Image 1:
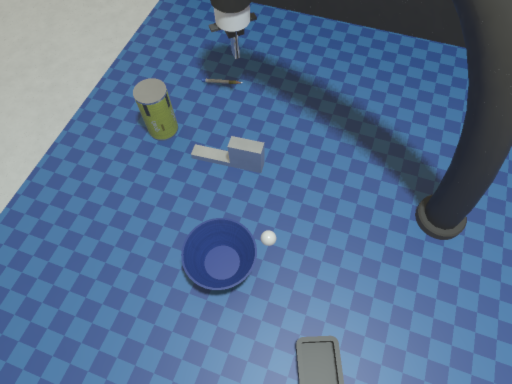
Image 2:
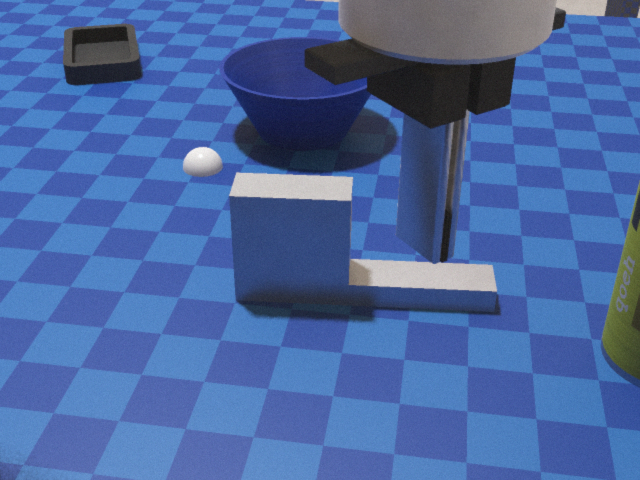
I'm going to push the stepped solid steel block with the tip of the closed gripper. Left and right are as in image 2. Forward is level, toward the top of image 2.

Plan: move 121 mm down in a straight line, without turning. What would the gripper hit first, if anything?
Nothing
